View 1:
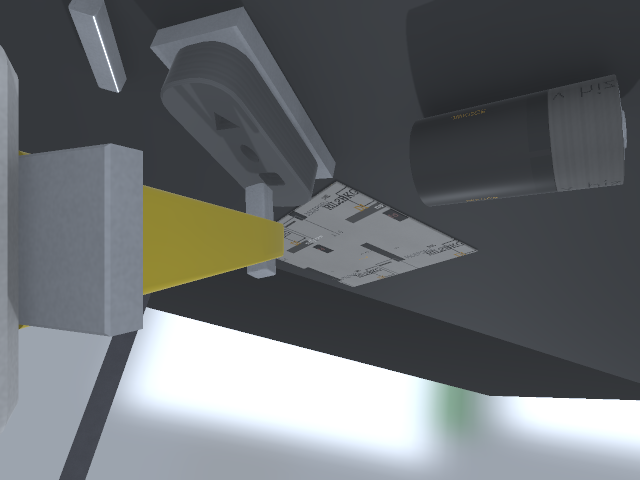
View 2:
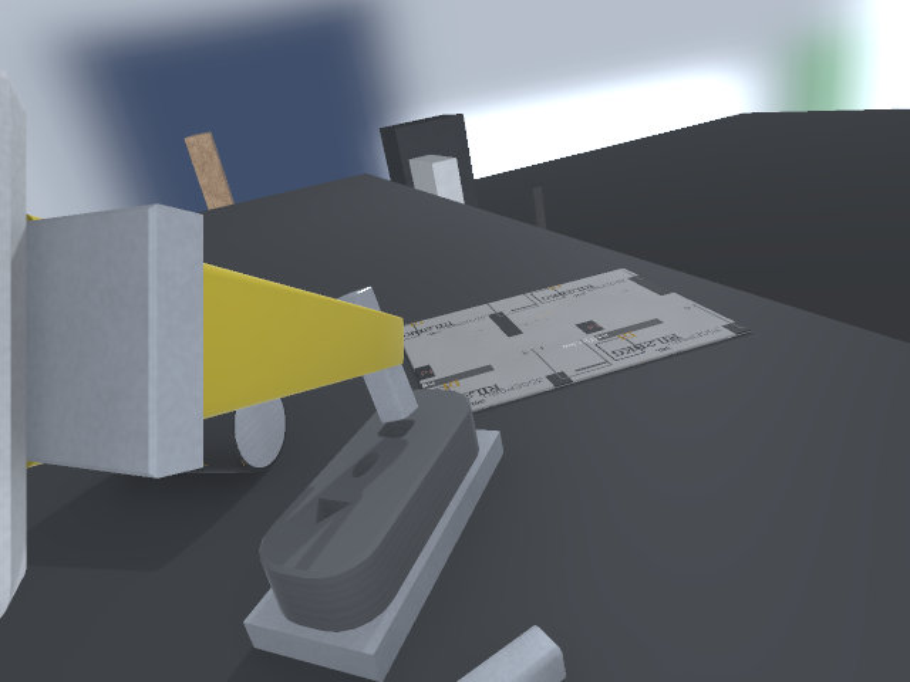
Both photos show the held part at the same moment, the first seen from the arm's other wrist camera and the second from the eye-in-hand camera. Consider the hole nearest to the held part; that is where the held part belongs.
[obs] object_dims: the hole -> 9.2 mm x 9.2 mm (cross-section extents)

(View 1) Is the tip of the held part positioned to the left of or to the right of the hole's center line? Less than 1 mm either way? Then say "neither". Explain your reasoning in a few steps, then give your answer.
Tip at (259, 189), hole at (271, 179)
Gap along the axis ≈ 5.5 mm
Pushed straight in, it lands at (262, 177)
Its miss has a component of 9.5 px to the left
Scale that way ≈ 2.43 px/mm
Offset = 9.5 / 2.43 = 3.9 mm
So: left
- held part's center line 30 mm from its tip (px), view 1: (261, 257)
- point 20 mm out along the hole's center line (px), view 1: (260, 222)
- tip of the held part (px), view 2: (400, 415)
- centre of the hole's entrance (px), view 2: (395, 427)
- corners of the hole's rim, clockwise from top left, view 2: (389, 418), (416, 419), (402, 437), (374, 435)
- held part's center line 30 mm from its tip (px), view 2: (361, 316)
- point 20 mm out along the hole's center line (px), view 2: (380, 366)
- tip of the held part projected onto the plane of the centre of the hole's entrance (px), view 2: (404, 431)
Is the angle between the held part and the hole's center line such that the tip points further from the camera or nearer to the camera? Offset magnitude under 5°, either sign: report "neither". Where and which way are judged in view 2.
nearer
